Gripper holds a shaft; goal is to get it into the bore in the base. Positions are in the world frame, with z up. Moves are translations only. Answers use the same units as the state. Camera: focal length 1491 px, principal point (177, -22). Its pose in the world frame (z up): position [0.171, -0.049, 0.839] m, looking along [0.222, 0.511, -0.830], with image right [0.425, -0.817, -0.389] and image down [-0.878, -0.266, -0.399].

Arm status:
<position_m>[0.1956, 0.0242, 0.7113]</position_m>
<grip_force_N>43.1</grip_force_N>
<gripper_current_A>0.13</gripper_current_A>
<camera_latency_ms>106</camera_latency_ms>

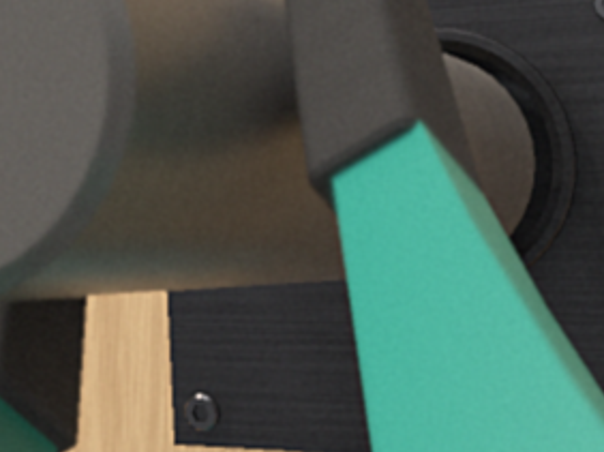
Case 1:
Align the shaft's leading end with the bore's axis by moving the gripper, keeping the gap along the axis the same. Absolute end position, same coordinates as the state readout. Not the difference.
[0.1955, 0.0242, 0.7113]
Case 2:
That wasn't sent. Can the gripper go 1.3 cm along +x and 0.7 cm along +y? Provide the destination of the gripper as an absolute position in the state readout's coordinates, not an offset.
[0.2086, 0.0312, 0.7113]
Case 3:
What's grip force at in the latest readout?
43.1 N
